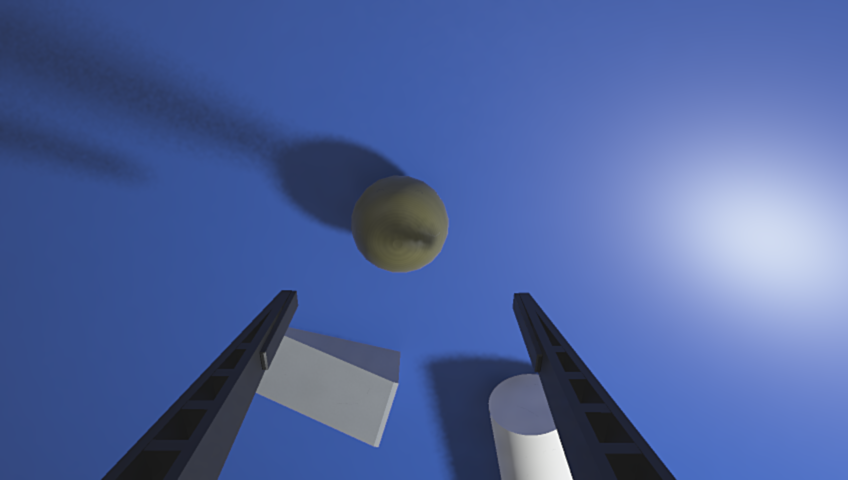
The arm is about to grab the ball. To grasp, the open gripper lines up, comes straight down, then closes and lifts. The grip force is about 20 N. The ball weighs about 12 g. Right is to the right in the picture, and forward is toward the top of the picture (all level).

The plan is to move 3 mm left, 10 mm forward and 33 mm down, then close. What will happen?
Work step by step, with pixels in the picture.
Open fingertips: (310, 224) and (488, 226)
Their height above the table: 17 mm
Way in: clear.
The fingers overlap it by 16 mm from their tips.
Width at the pads: 33 mm
Once gripped, the pads press on it about 10° from head-on.
Weight: about 12 g
Center of mass: (400, 224), 1 mm horizontally from the middle of where it's gripped
The pads can hold that.
Answer: It's held firmly, and lifts cleanly.

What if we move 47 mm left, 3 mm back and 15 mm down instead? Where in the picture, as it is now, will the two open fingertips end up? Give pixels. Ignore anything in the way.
(164, 281) and (358, 283)

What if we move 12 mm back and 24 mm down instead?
(319, 291) and (497, 293)
